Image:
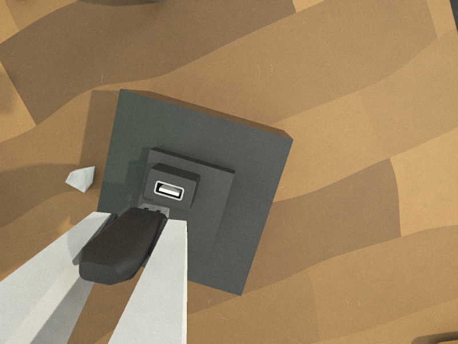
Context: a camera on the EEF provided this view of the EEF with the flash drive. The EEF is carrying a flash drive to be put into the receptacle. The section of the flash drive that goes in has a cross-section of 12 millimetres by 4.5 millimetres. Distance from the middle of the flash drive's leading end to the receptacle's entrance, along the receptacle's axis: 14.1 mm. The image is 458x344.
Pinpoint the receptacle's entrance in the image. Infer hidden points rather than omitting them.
(169, 190)
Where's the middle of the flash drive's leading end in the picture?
(155, 210)
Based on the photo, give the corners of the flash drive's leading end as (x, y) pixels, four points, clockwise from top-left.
(143, 202), (169, 208), (168, 217), (142, 212)
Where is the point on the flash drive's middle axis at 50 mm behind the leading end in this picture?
(102, 268)
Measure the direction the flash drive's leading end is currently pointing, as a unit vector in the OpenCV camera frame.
[0.08, -0.22, 0.97]
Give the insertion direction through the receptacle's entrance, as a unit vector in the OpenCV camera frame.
[0.07, -0.23, 0.97]
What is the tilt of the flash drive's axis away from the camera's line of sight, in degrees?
26.1 degrees
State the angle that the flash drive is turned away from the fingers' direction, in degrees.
20.8 degrees
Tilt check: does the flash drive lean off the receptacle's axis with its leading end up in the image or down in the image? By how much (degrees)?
Down, 0.5 degrees
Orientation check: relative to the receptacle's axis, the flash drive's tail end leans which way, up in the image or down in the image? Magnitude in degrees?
Up, 0.5 degrees
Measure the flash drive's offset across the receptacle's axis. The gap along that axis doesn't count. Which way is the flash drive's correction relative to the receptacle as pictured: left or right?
Right
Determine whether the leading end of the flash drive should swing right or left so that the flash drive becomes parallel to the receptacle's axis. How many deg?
Left, 0.6 degrees
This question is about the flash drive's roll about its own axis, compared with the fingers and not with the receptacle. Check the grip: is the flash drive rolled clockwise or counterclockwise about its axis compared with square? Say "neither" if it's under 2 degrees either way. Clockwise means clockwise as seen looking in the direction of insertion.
Clockwise
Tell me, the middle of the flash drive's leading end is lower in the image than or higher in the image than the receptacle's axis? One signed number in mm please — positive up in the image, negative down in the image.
-5
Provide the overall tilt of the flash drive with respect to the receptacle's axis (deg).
0.8 degrees
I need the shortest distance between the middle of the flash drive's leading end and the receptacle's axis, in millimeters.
5 mm
